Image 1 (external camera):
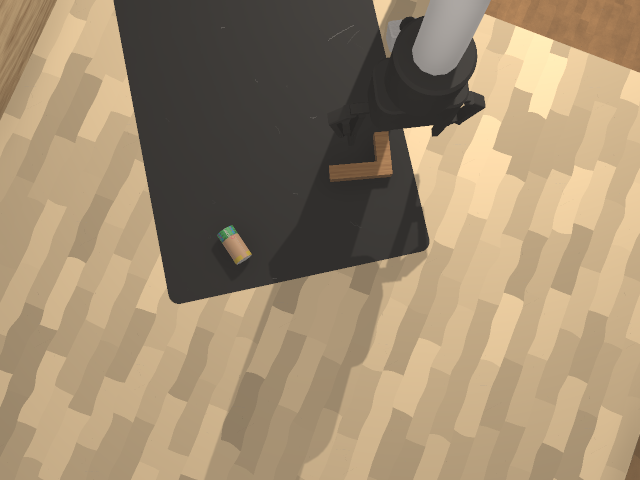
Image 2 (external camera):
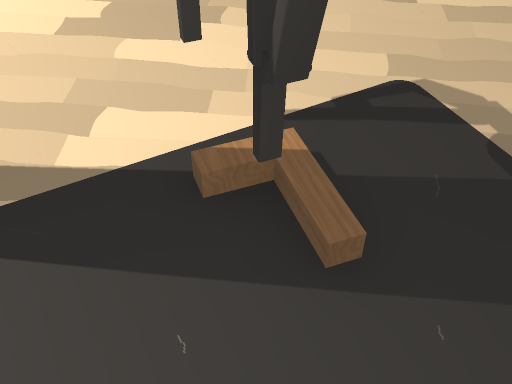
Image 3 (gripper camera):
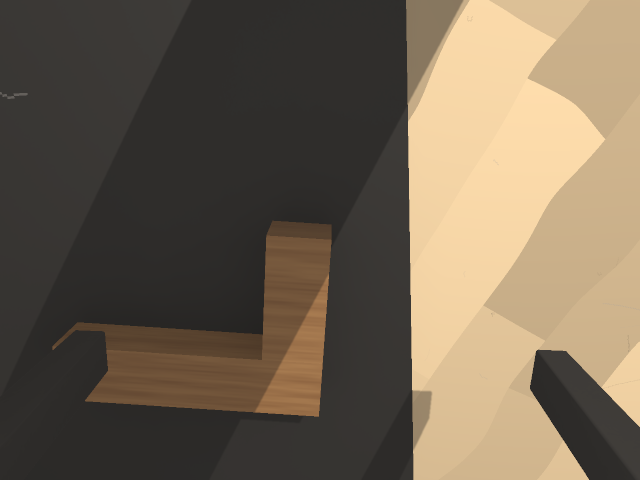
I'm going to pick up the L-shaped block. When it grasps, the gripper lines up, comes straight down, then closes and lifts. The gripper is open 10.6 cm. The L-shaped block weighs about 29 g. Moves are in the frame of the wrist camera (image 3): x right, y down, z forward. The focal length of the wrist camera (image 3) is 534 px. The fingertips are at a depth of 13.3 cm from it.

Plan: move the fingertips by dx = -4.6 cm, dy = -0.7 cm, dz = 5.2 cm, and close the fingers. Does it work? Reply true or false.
true
